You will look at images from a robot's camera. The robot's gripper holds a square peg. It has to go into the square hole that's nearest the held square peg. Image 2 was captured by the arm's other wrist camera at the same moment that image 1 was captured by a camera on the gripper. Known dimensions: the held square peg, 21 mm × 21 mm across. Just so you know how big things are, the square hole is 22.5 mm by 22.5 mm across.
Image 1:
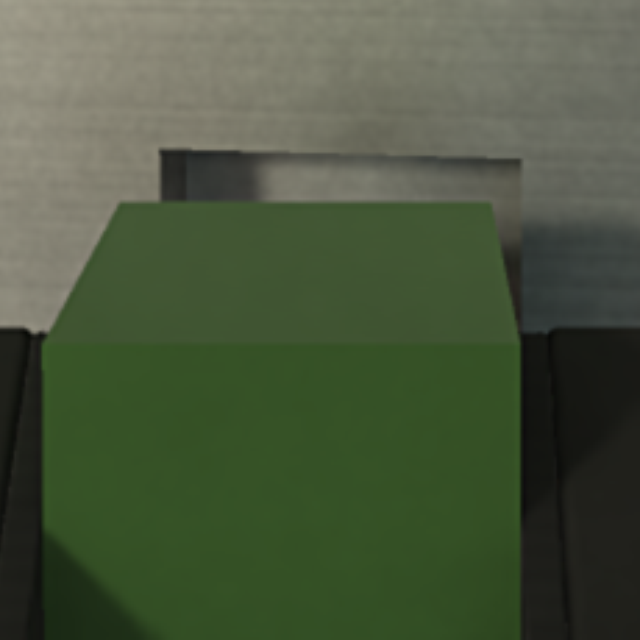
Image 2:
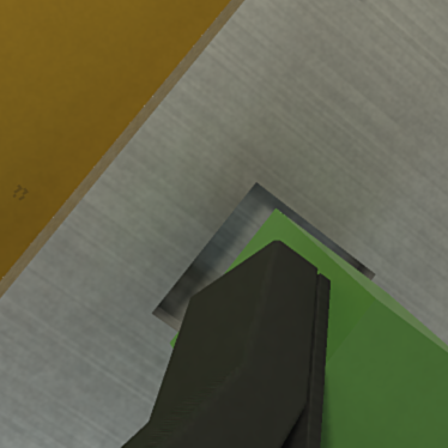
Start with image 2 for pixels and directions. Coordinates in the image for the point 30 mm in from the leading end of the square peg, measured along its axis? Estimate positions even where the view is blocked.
x=377, y=426

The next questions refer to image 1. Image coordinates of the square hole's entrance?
x=339, y=335

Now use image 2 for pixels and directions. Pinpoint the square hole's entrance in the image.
x=267, y=293

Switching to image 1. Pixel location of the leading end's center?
x=305, y=385

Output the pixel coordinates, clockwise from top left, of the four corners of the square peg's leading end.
x=119, y=201, x=491, y=201, x=490, y=567, x=121, y=567

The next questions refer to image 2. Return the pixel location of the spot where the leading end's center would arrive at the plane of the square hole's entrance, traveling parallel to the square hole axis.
x=267, y=293

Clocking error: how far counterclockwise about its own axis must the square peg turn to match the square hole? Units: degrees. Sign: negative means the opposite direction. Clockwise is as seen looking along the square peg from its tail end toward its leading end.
0

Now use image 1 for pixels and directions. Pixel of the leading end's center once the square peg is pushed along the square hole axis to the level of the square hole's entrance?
x=339, y=335

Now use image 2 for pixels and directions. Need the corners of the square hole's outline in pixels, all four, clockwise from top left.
x=256, y=181, x=376, y=274, x=277, y=401, x=151, y=313

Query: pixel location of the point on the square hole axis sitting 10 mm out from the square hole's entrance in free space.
x=282, y=315

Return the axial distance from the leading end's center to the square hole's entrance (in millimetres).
10.7 mm

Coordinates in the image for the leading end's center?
x=283, y=316

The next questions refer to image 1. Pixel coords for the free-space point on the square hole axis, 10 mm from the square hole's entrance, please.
x=308, y=381

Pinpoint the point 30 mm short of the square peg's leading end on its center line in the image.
x=282, y=570

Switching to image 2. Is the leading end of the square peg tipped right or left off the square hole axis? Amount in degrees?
Left, 7°

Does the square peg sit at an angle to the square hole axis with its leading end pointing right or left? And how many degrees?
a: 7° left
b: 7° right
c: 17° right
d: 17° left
a

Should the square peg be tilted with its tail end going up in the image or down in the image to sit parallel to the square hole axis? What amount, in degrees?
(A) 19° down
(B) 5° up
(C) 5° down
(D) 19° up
B

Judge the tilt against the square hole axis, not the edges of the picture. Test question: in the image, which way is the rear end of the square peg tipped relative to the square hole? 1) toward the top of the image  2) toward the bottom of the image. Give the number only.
2

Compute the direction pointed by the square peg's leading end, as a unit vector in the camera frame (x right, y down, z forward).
[-0.42, -0.19, 0.89]
